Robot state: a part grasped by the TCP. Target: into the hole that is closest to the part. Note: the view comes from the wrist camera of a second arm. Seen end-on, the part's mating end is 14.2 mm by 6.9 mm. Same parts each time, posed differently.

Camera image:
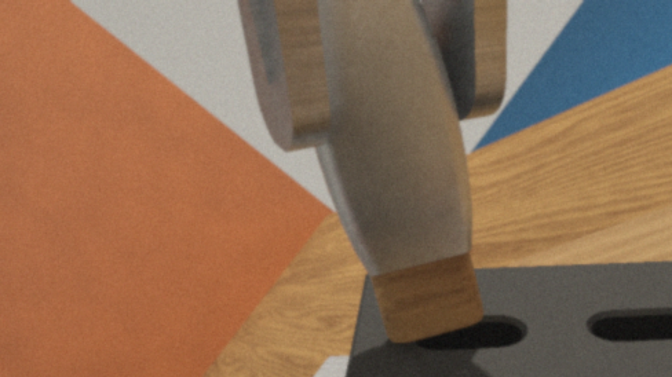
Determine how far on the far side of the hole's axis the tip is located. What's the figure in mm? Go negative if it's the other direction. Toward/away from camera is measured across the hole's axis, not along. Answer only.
-1

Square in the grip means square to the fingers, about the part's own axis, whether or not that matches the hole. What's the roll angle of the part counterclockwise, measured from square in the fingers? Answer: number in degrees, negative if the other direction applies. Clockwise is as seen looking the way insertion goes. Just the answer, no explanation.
-18

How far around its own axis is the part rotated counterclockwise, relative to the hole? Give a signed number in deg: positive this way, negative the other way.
10
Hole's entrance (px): (469, 332)

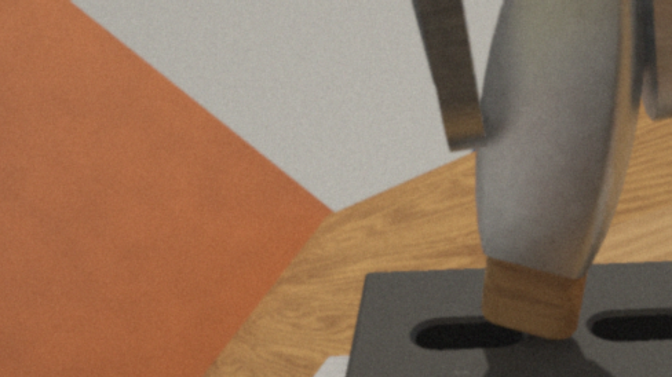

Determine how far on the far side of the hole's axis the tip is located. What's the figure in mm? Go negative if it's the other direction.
-2

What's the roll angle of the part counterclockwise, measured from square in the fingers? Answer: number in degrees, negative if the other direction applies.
-23

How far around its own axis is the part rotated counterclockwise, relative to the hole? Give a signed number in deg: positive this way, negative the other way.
-22
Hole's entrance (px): (469, 332)

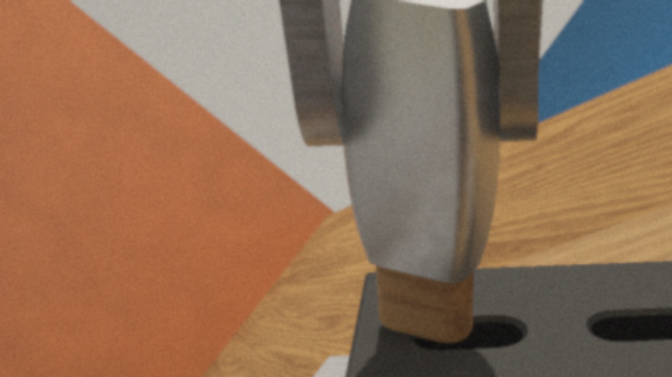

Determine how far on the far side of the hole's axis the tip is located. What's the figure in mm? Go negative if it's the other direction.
2

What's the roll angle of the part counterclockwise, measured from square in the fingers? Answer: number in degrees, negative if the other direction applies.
-25

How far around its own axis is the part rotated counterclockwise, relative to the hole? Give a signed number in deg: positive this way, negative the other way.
-25
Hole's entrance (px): (469, 332)

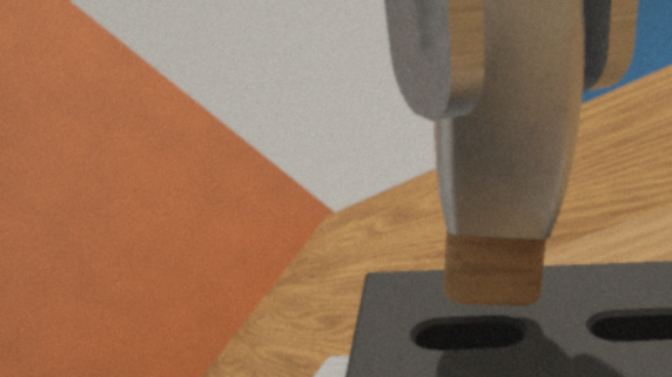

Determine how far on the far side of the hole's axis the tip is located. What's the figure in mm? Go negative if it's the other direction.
3

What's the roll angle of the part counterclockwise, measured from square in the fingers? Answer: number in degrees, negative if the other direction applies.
-29

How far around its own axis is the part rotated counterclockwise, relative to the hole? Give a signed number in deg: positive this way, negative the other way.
4
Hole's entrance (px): (469, 332)

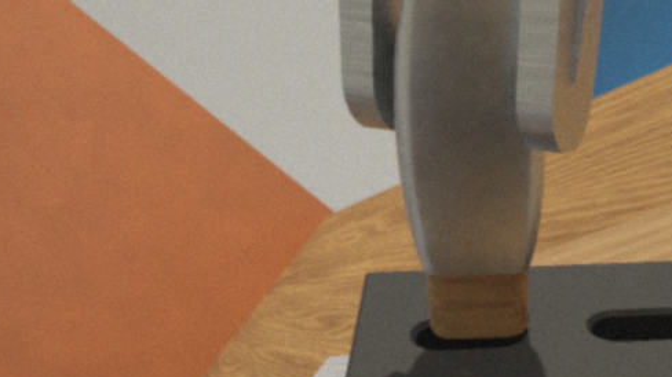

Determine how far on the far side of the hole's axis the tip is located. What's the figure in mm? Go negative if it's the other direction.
1

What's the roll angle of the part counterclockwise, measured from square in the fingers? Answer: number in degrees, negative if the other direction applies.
26

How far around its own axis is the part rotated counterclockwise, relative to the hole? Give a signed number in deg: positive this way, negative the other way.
-1
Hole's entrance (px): (469, 332)

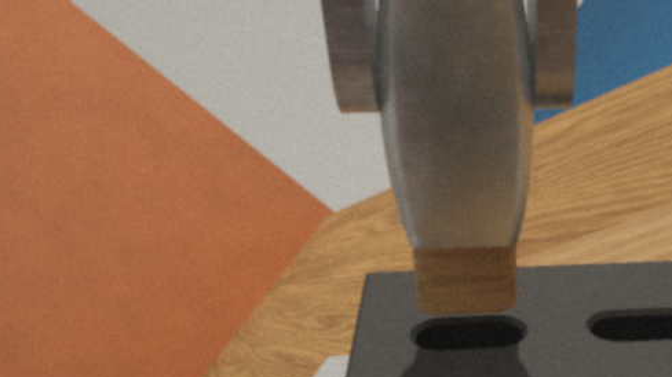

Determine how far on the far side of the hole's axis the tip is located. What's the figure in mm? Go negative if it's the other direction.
0

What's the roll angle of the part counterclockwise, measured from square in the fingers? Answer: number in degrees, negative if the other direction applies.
0

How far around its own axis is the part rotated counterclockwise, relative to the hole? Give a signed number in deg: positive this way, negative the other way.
0
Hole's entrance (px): (469, 332)

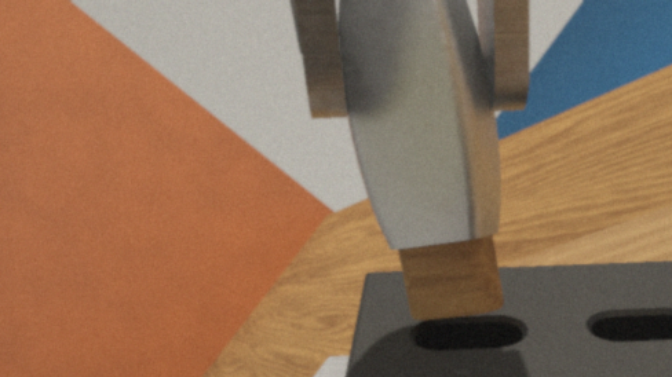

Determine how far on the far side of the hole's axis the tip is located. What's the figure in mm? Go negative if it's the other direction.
1

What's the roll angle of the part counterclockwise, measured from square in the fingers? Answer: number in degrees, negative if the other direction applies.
-31

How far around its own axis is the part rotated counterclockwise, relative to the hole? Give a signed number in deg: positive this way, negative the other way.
-23
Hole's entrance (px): (469, 332)

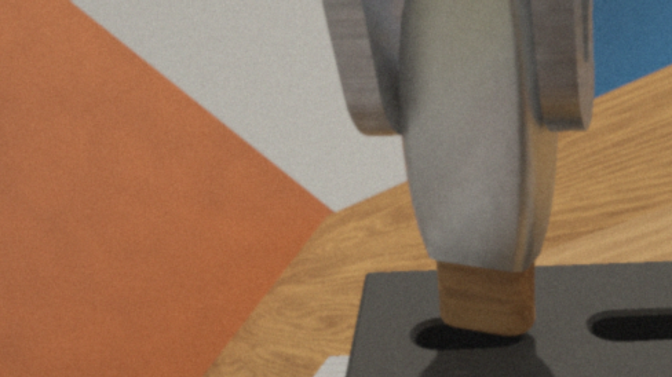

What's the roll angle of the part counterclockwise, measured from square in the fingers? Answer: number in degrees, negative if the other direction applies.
-9

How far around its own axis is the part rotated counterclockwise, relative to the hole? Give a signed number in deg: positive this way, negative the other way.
-24
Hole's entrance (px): (469, 332)
